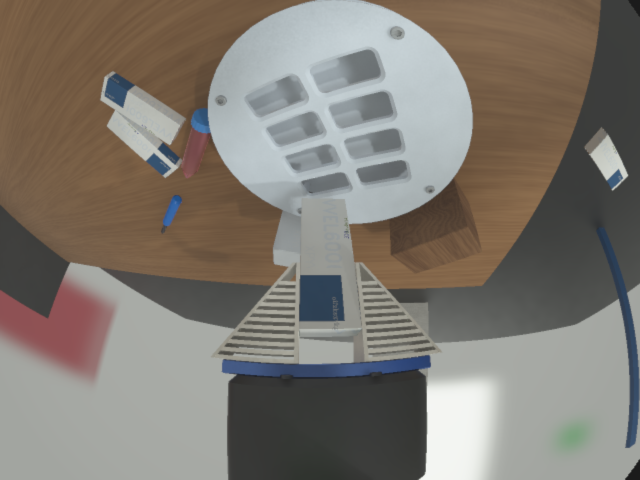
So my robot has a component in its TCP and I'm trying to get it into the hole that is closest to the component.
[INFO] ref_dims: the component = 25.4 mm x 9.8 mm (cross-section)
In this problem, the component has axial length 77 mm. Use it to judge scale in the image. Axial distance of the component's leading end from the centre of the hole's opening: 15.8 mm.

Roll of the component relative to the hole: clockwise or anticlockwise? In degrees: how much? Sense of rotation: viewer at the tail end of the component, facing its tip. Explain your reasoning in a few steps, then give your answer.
Across its tip, its midline runs from (301, 203) to (344, 204)
Matched to the hole, that would run from (303, 210) to (343, 197)
So it's rolled about 26° clockwise
Answer: 26° clockwise
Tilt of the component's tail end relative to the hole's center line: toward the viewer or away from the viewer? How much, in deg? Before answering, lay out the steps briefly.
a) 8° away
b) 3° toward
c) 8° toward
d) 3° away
Tip at (322, 204)
50 mm back along its center line: (327, 277)
If it were straight, that would be at (311, 282)
The difference has a component of 5.4 px toward the viewer
At about 0.82 px/mm, that's 5.4 / 0.82 = 6.6 mm
Its tail end leans asin(6.6 / 50) = 8° that way, so its tip points away from the viewer
Answer: c
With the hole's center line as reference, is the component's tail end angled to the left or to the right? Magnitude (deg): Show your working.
Tip at (322, 204)
50 mm back along its center line: (327, 277)
If it were straight, that would be at (311, 282)
The difference has a component of 14.7 px to the right
At about 2.1 px/mm, that's 14.7 / 2.1 = 7.0 mm
Its tail end leans asin(7.0 / 50) = 8° that way, so its tip points to the left
Answer: 8° right
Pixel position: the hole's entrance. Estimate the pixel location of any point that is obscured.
(324, 186)
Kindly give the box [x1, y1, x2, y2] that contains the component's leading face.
[301, 197, 345, 210]
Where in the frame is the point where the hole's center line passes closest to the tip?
(321, 205)
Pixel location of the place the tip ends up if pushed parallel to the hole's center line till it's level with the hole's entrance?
(325, 185)
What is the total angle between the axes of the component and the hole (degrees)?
11
